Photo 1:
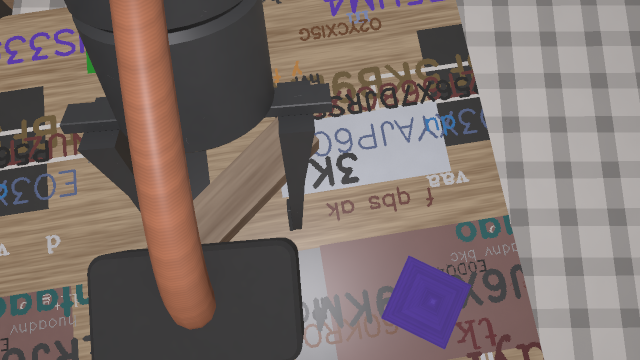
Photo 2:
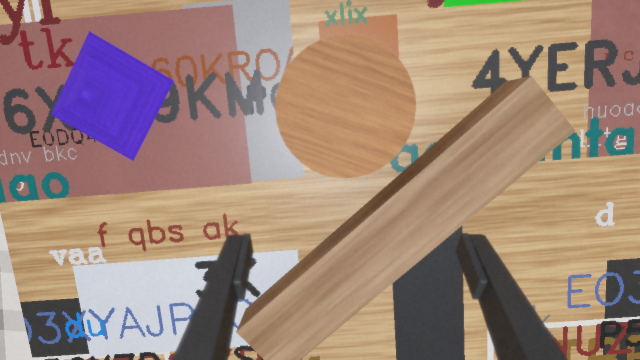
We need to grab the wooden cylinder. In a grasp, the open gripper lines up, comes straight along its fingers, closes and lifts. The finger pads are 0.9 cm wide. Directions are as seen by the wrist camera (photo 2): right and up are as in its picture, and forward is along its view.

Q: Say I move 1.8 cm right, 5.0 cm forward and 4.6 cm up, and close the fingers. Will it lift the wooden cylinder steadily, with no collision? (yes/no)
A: no

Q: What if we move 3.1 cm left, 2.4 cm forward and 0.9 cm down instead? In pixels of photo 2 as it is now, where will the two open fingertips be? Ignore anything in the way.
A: (182, 254) and (353, 254)

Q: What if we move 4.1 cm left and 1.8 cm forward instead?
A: (150, 233) and (329, 233)

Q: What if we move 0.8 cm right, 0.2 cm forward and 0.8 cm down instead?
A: (278, 266) and (481, 265)
